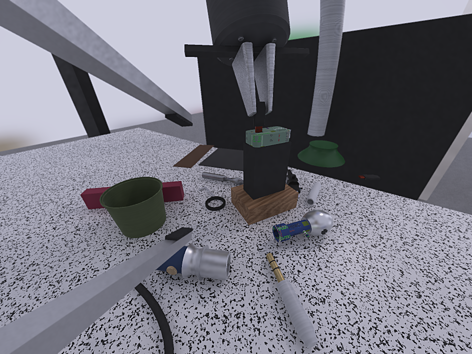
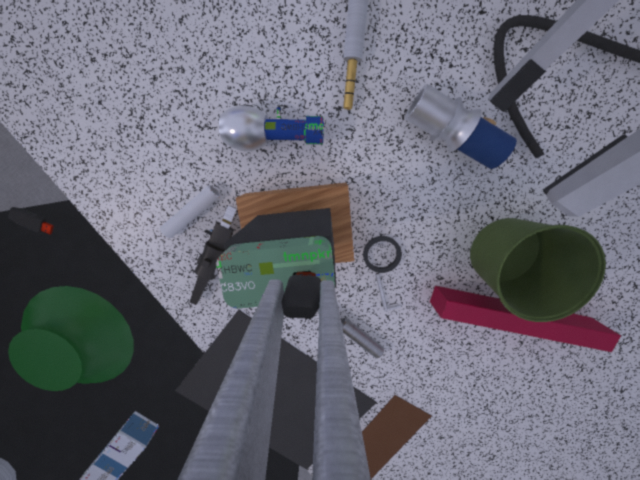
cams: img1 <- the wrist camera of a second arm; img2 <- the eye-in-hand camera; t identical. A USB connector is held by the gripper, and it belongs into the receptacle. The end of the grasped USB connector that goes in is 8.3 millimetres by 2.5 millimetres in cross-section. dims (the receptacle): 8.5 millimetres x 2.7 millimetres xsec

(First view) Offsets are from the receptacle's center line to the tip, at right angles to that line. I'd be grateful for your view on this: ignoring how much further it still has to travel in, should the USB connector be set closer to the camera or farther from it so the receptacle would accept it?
farther
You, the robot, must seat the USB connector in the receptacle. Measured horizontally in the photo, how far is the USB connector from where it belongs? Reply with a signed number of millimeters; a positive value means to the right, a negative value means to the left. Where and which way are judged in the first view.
-1.5 mm
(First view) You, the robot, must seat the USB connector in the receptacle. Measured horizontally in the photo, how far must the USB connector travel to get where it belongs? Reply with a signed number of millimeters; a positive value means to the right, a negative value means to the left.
+1.5 mm
